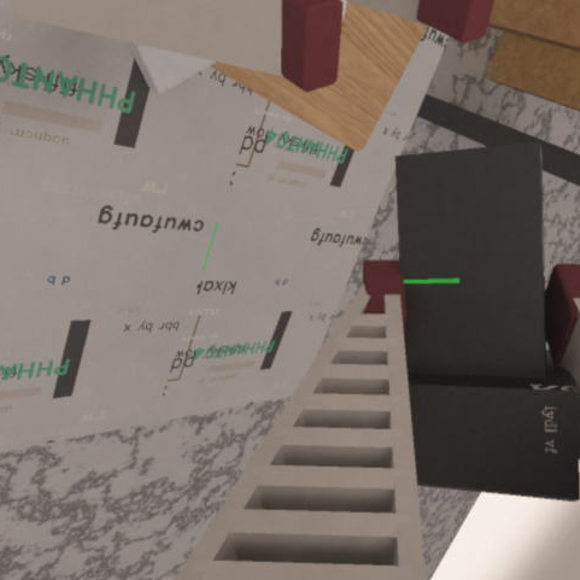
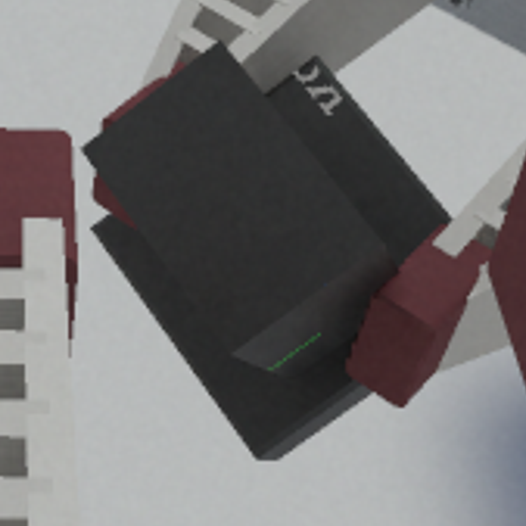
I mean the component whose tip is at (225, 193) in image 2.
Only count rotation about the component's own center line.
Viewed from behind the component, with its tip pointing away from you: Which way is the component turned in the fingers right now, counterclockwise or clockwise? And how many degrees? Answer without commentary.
counterclockwise, 19 degrees

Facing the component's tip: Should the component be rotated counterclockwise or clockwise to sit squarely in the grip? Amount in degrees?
counterclockwise, 19 degrees

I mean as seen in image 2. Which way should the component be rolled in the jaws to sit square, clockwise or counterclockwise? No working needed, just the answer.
counterclockwise
